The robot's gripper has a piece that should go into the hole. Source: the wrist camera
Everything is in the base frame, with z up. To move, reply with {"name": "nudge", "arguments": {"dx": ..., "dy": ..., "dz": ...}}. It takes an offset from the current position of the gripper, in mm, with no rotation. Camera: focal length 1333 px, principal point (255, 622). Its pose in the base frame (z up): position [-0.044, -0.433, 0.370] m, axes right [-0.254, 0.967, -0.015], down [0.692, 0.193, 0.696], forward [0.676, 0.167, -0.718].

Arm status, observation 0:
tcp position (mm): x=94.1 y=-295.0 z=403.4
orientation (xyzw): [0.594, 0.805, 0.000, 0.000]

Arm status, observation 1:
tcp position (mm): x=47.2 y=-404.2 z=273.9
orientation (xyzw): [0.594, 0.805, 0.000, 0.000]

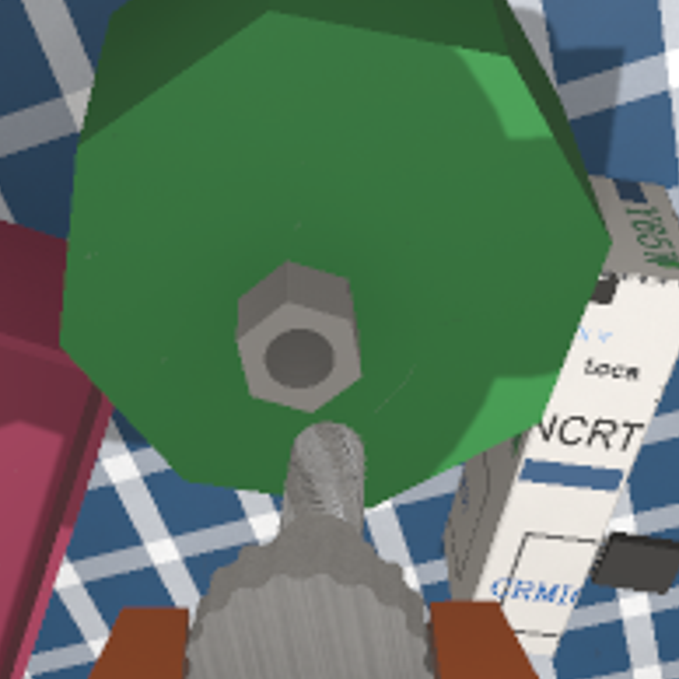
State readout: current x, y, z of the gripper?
x=47.2 y=-404.2 z=273.9

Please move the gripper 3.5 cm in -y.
{"name": "nudge", "arguments": {"dx": 0.0, "dy": -35.0, "dz": 0.0}}

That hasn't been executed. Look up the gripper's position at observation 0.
x=94.1 y=-295.0 z=403.4
